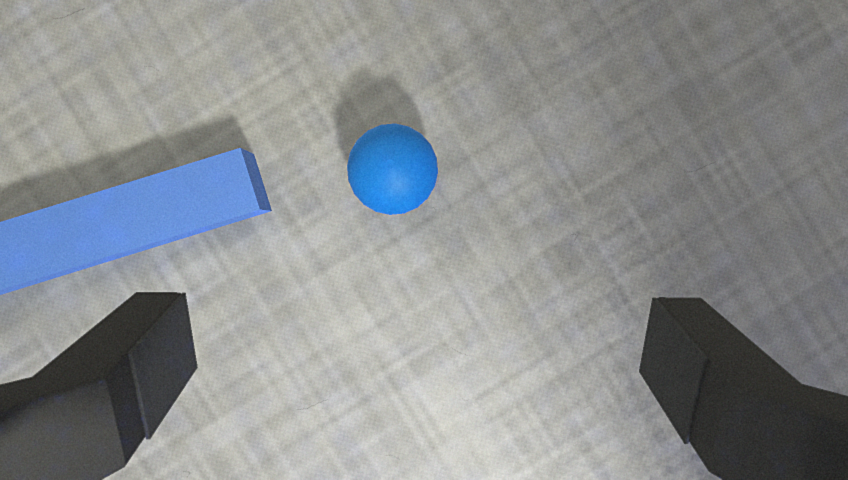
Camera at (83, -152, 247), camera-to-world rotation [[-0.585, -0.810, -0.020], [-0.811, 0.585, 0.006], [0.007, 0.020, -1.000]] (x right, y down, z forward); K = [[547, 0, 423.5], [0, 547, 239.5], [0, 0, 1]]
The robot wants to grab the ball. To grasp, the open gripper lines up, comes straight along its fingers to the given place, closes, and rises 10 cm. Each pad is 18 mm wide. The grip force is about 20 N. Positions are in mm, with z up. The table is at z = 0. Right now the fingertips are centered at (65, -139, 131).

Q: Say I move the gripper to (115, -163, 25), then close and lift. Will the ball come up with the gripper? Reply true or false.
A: true

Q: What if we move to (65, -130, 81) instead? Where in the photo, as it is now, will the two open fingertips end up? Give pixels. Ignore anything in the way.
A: (236, 317) and (554, 321)

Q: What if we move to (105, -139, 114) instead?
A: (122, 183) and (520, 188)

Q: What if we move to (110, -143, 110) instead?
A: (134, 159) and (521, 163)

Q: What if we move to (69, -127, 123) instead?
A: (152, 342) and (578, 346)

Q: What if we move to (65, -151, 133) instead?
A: (235, 298) and (698, 303)

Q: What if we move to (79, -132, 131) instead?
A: (126, 294) and (580, 299)

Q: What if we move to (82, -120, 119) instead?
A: (106, 308) and (518, 312)
